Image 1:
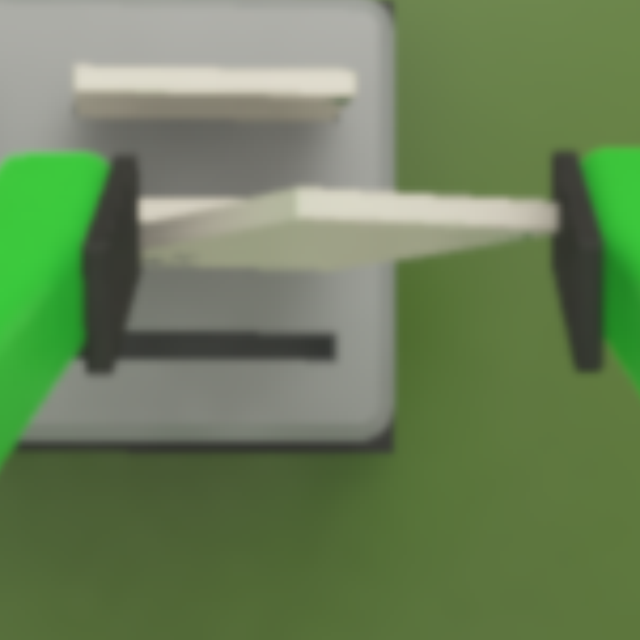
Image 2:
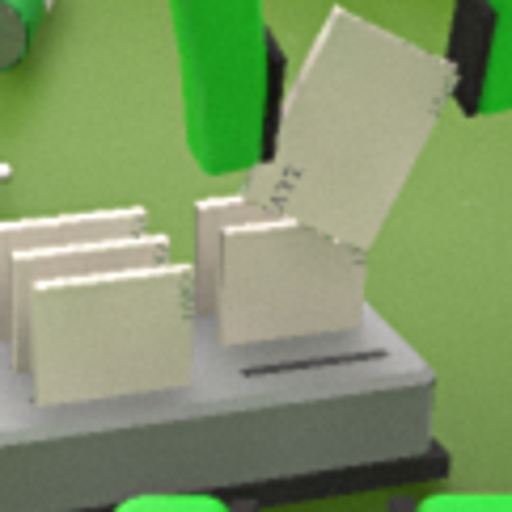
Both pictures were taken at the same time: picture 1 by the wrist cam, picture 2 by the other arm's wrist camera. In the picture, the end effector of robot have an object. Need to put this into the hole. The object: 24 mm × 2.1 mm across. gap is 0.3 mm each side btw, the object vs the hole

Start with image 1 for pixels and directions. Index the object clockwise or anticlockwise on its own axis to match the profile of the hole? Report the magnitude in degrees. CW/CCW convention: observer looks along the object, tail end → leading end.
1° clockwise
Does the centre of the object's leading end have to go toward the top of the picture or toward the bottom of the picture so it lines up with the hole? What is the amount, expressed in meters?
0.0075 m down
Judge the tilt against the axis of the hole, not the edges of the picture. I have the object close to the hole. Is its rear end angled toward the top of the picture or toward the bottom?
Top
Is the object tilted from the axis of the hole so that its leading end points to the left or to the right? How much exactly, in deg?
28° left
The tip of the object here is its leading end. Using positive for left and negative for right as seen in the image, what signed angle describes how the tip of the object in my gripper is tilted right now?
28°
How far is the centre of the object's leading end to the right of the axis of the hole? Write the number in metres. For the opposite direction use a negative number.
-0.0003
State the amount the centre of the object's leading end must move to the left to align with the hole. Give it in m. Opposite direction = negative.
-0.0003
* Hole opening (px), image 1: [203, 345]
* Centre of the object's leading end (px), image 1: [210, 254]
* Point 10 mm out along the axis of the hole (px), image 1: [208, 345]
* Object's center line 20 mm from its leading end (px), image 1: [345, 228]
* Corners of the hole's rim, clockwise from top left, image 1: [69, 330], [337, 332], [337, 361], [68, 359]
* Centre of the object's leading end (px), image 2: [302, 224]
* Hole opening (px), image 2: [316, 363]
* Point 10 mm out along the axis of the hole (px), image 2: [319, 304]
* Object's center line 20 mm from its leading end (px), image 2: [362, 109]
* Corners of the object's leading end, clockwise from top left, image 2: [236, 195], [360, 248], [366, 253], [242, 199]
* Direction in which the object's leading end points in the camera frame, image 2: [-0.46, 0.87, 0.17]
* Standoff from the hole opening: 0.0203 m
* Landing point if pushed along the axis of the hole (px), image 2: [296, 342]
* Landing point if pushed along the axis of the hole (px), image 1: [201, 263]
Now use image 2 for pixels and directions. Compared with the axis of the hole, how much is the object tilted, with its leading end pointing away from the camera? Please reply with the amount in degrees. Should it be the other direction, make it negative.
-16
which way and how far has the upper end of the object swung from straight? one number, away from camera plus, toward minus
+16°
